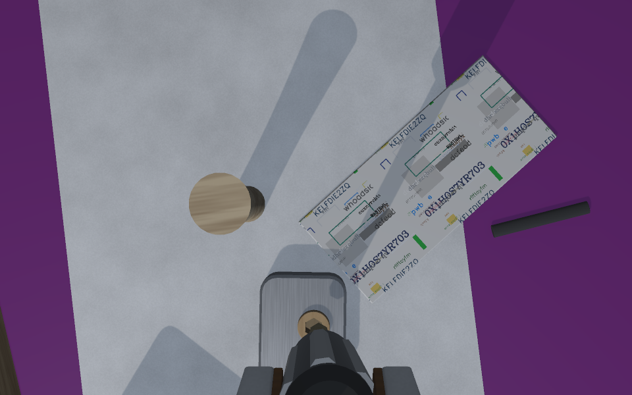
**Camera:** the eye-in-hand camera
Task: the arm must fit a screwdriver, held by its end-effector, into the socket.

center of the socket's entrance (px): (313, 327)
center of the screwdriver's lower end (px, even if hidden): (318, 332)
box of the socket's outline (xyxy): [305, 318, 322, 336]
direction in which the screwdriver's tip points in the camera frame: [-0.01, 0.13, 0.99]
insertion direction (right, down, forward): [0.01, 0.01, 1.00]
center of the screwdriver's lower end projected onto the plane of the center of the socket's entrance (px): (318, 326)
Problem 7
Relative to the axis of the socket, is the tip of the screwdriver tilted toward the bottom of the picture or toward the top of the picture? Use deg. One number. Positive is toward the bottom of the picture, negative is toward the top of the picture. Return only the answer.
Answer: 6.5
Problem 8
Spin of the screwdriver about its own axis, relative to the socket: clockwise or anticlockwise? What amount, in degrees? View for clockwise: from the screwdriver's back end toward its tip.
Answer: anticlockwise, 1.1°
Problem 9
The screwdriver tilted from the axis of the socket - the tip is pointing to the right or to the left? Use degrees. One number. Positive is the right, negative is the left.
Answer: -1.2
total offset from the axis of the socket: 2.8 mm
